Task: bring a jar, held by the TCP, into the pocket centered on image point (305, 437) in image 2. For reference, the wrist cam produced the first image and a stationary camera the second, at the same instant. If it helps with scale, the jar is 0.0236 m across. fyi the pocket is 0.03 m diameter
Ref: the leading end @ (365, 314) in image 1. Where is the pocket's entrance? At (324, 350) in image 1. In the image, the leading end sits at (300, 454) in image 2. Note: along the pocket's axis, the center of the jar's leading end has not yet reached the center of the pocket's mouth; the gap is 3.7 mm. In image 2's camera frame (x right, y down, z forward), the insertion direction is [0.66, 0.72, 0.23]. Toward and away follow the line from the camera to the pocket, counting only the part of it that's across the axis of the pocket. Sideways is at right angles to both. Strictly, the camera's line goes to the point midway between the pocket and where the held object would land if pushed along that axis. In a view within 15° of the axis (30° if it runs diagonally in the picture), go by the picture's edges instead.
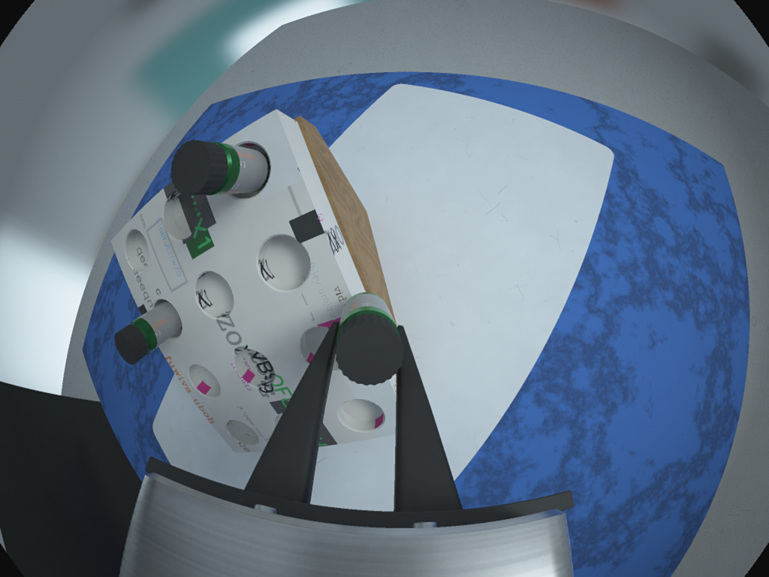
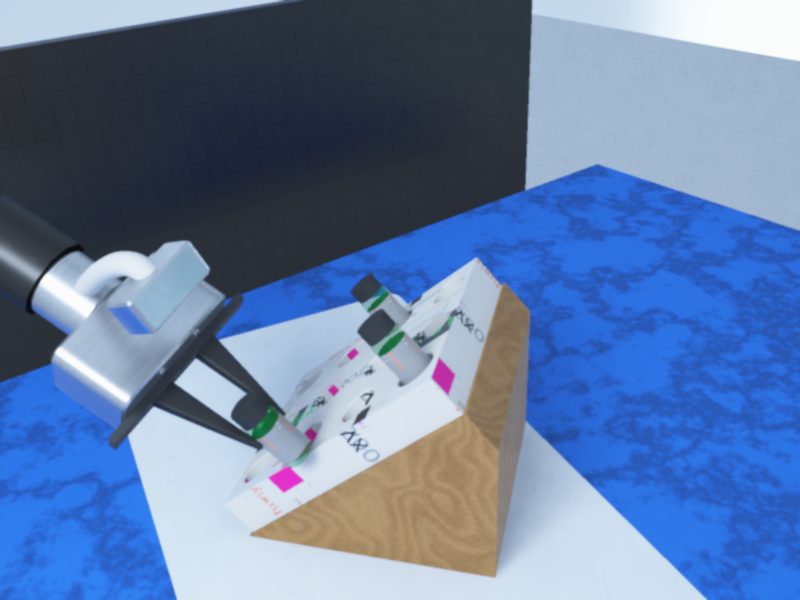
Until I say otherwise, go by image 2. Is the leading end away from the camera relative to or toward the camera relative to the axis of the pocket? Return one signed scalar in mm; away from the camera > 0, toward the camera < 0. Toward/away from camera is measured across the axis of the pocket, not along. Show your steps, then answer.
Image 2: leading end at (300, 454), pocket at (305, 437)
Image 1: leading end at (365, 314), pocket at (324, 350)
Let g be the gap along the axis, d the offset away from image 2's camera, and s the offset downward in image 2
s ≈ 11.3 mm
In image 2 it looks -5.5 mm out along the axis: 0.96 g + 0.27 d = -5.5
In image 1 it looks -25.5 mm out along the axis: 0.57 g + 0.82 d - 0.01 s = -25.5
Solving: g = 3.7 mm, d = -33.5 mm
So: -33.5

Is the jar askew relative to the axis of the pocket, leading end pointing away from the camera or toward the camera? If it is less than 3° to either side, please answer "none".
away

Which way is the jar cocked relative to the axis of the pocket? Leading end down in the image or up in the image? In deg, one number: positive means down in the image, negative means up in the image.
-3
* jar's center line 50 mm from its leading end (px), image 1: (369, 349)
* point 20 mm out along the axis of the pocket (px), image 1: (315, 370)
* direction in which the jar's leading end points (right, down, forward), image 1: [-0.09, -0.17, 0.98]
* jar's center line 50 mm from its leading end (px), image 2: (248, 410)
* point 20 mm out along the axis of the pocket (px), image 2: (286, 417)
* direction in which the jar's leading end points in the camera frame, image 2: [0.61, 0.66, 0.44]
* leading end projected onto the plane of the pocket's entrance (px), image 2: (303, 458)
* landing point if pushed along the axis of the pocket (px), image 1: (366, 311)

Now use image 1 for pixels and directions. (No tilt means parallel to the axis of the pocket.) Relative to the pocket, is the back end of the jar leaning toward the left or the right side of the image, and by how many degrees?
Toward the right side, 4 degrees

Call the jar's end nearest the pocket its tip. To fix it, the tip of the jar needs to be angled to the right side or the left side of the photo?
It needs to be angled to the right side.

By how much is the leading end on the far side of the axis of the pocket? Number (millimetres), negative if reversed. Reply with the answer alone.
-32.9

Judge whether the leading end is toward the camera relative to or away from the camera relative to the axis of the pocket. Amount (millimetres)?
toward, 32.9 mm
